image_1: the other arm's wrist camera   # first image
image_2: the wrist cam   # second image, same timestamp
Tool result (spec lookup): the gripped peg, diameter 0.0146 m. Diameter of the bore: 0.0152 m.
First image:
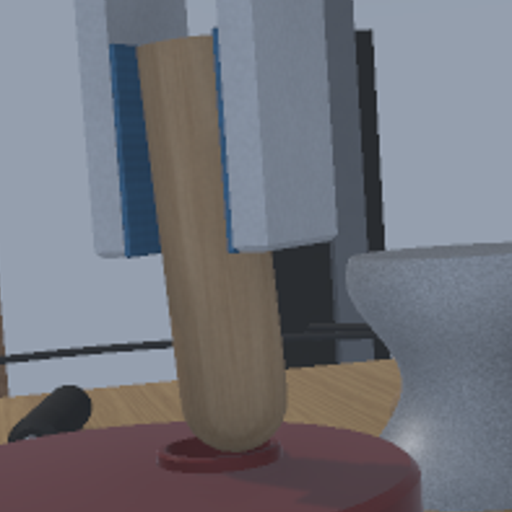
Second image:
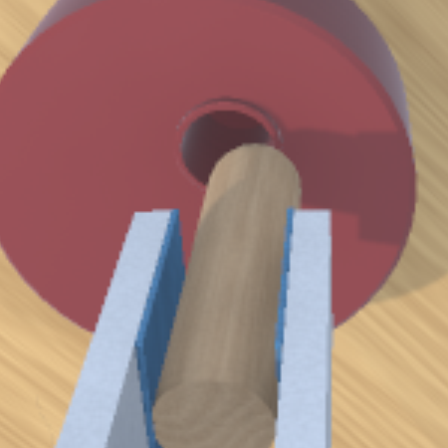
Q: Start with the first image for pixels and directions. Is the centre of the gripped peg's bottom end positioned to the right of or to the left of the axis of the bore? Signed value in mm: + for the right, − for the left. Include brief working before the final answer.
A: Tip at [240, 449], bore at [218, 445]
Gap along the axis ≈ 0.2 mm
Pushed straight in, it lands at [240, 450]
Its miss has a component of 21.6 px to the right
Scale that way ≈ 7.23 px/mm
Offset = 21.6 / 7.23 = 3.0 mm
Answer: 3.0
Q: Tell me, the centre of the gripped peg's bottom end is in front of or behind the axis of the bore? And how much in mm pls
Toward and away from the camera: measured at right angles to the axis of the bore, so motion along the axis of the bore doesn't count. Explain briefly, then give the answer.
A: The first image: tip at [240, 449], bore at [218, 445]
The second image: tip at [259, 165], bore at [227, 151]
Let g be the gap along the axis, d the offset away from the first image's camera, and s the offset to the right in the first image
s ≈ 3.0 mm
In the first image it looks -0.7 mm out along the axis: 0.98 g + 0.2 d = -0.7
In the second image it looks 1.2 mm out along the axis: 0.5 g - 0.62 d - 0.61 s = 1.2
Solving: g = 0.2 mm, d = -4.7 mm
Answer: 4.7 mm in front
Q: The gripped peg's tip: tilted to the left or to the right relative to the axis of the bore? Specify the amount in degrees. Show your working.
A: Tip at [240, 449]
50 mm back along its center line: [195, 81]
If it were straight, that would be at [213, 80]
The difference has a component of 18.0 px to the left
At about 7.59 px/mm, that's 18.0 / 7.59 = 2.4 mm
Its tail end leans asin(2.4 / 50) = 3° that way, so its tip points to the right
Answer: 3 deg right
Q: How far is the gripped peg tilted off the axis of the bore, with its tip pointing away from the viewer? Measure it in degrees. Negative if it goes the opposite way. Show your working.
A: If it were straight, the gripped peg would be seen about 78° from end-on
It's seen about 76° from end-on
Its tail end leans 78 - 76 = 2° toward the viewer, so its tip points away from the viewer
Answer: 2
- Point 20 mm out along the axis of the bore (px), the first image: [207, 304]
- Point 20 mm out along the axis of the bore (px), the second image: [213, 219]
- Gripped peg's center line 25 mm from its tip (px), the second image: [242, 262]
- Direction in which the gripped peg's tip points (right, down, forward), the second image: [0.04, -0.51, 0.86]
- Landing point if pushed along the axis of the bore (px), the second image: [259, 164]
